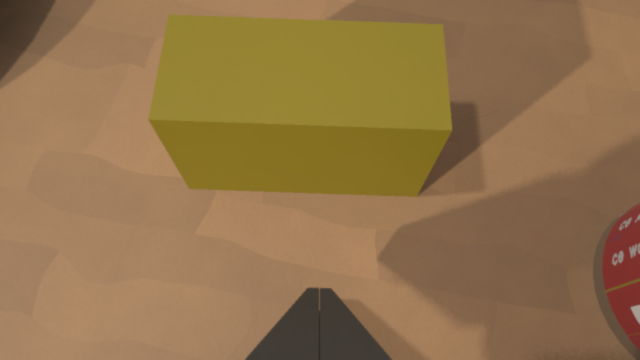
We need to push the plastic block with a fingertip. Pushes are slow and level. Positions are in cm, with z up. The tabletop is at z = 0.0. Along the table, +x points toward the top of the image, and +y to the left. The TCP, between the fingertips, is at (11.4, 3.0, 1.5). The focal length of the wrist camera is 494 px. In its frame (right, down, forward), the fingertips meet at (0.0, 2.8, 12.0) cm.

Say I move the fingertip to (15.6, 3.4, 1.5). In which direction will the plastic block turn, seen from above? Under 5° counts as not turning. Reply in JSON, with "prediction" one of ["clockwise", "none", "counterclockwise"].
{"prediction": "none"}

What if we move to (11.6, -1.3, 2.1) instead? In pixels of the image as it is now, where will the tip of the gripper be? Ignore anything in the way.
(505, 281)

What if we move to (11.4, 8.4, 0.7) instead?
(106, 300)
